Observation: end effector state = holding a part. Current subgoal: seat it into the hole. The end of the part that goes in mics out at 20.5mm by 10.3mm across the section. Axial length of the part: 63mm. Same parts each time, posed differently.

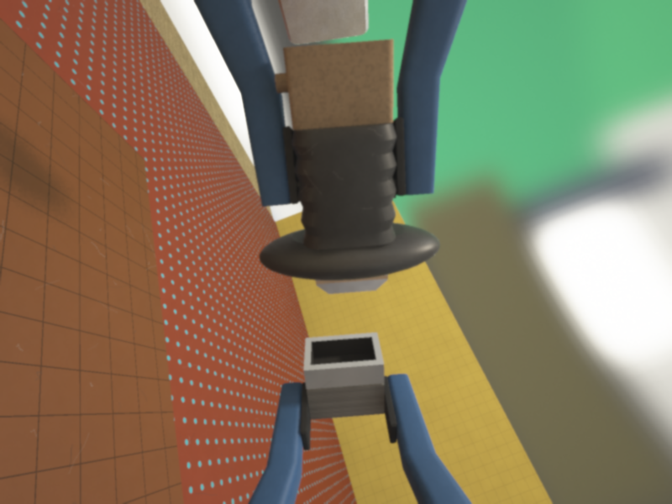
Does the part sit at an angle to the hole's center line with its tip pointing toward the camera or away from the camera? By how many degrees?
0.0°

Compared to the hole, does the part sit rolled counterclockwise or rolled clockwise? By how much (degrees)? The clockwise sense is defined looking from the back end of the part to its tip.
0.0°

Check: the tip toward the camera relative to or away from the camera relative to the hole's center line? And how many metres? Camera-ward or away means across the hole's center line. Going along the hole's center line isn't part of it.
away, 0.0003 m

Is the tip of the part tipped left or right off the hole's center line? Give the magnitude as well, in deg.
0.0°

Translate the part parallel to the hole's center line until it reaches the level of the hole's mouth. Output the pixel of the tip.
[354, 348]

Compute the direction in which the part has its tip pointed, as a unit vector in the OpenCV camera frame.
[0.07, 0.89, 0.45]

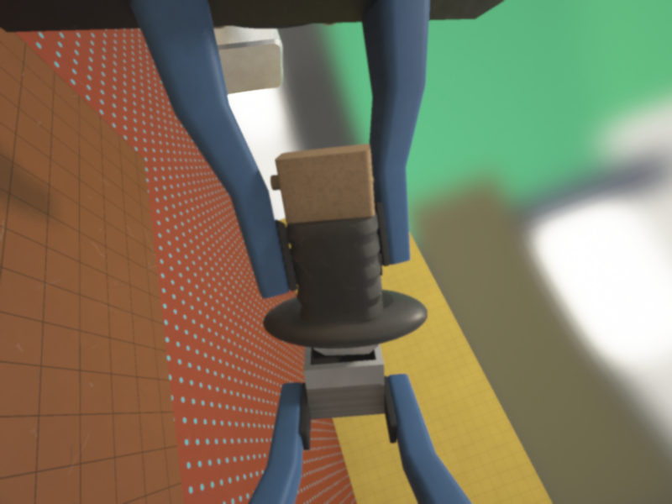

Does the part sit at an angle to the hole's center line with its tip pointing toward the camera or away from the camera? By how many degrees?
toward, 1.7°

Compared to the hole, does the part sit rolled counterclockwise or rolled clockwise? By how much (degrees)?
clockwise, 5.6°

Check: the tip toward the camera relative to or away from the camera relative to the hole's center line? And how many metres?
toward, 0.0012 m

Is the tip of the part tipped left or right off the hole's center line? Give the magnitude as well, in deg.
right, 2.4°

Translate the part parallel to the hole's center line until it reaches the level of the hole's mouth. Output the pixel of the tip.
[347, 352]

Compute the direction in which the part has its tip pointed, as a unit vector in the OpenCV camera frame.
[0.11, 0.90, 0.43]

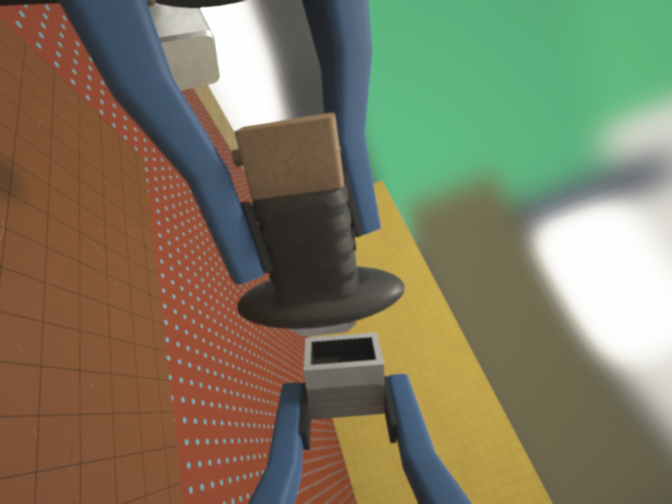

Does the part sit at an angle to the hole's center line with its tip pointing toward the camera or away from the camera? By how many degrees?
0.0°

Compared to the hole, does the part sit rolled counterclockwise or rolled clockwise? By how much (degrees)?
clockwise, 2.3°

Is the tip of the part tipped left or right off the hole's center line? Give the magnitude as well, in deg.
right, 4.1°

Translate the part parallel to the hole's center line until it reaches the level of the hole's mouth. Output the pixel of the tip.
[328, 351]

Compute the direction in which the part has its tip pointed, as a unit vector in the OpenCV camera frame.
[0.14, 0.88, 0.45]

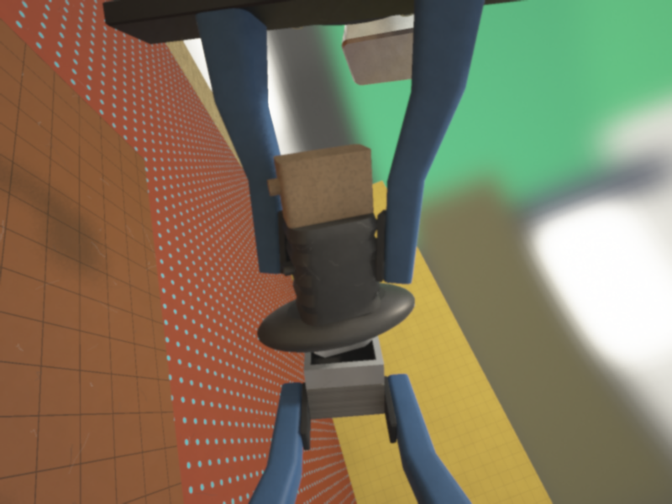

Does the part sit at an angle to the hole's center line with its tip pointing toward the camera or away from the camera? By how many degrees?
0.0°

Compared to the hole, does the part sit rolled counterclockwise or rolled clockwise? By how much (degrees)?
counterclockwise, 14.3°

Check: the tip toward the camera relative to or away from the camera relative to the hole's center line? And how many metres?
away, 0.0004 m

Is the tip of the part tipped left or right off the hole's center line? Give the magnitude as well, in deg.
right, 1.2°

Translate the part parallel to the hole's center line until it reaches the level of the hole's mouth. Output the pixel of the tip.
[342, 349]

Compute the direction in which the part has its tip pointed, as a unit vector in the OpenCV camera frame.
[0.09, 0.89, 0.45]

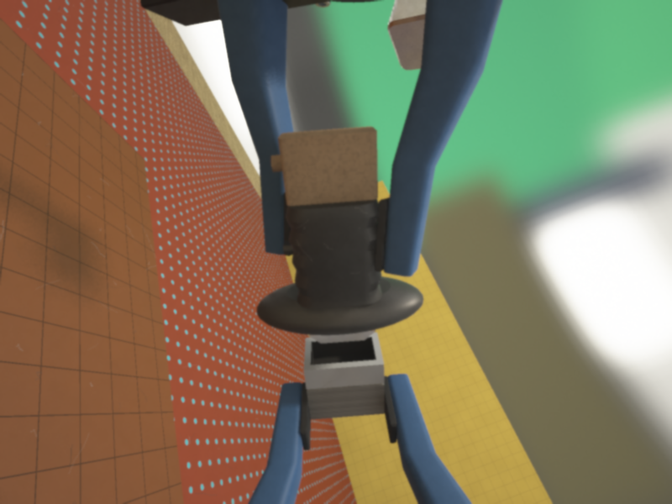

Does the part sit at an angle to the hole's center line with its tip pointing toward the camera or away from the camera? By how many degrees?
toward, 0.7°

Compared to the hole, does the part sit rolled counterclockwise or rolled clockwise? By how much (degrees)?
0.0°

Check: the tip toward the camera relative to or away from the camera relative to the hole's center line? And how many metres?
toward, 0.0001 m

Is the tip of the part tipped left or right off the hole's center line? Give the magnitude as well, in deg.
left, 0.1°

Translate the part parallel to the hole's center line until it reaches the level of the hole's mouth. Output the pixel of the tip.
[343, 350]

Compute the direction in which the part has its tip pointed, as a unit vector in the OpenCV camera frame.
[0.07, 0.89, 0.44]
